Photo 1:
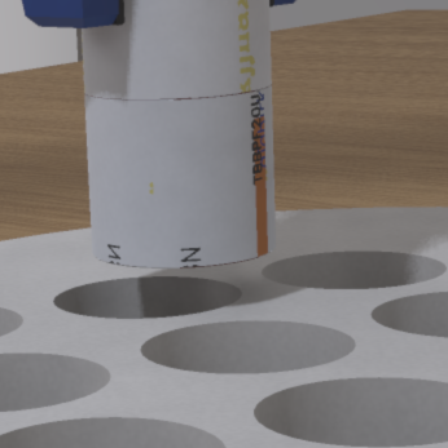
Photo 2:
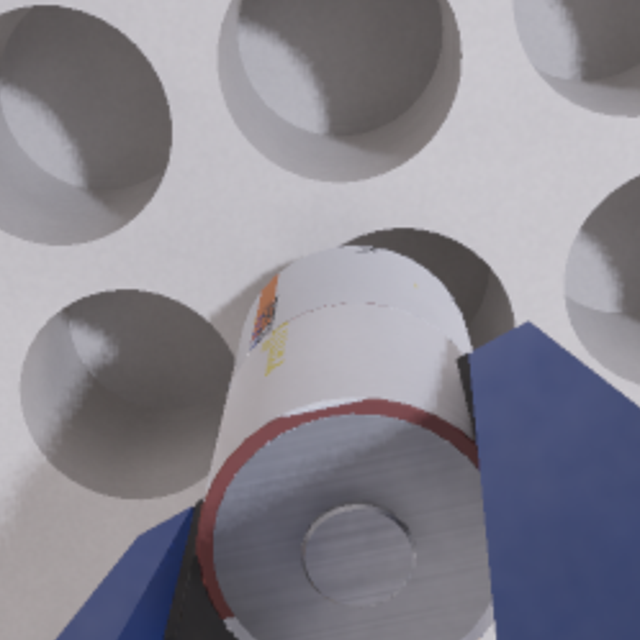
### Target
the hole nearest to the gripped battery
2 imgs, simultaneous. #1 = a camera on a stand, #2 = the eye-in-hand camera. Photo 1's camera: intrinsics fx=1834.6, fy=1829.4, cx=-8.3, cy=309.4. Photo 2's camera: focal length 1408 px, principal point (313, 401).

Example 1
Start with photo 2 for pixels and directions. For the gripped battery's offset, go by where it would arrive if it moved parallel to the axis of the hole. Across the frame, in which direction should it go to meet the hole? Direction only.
right
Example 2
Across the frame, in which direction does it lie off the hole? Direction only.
left
